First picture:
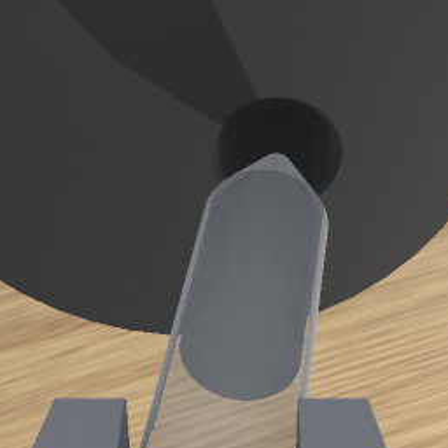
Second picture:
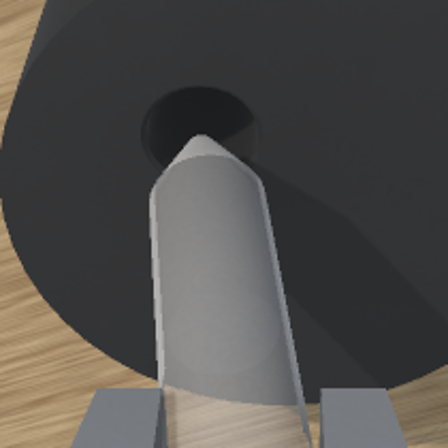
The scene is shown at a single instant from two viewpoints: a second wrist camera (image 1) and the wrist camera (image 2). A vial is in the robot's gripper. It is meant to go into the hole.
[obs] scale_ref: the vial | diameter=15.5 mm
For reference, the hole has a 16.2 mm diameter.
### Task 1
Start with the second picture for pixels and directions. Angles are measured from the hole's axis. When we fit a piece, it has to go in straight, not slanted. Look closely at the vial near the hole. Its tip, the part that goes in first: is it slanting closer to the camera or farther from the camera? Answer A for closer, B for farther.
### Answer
B
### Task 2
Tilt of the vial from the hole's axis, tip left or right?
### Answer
Left
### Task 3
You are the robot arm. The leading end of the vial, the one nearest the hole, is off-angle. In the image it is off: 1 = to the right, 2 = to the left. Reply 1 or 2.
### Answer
2
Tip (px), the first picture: (276, 165)
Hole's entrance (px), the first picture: (276, 154)
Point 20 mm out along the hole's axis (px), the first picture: (279, 235)
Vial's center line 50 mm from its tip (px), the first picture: (227, 417)
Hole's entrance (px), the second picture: (202, 137)
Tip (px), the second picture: (201, 146)
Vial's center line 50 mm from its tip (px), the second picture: (230, 396)
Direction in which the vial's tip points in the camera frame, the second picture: [-0.12, -0.59, 0.80]
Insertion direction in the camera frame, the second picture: [0.00, -0.60, 0.80]
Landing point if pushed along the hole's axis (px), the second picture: (202, 136)
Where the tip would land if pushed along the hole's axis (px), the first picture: (276, 155)
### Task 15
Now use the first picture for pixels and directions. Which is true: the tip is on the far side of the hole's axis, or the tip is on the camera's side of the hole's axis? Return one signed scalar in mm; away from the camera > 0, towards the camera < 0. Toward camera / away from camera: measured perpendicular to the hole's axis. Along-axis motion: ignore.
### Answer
+0.3
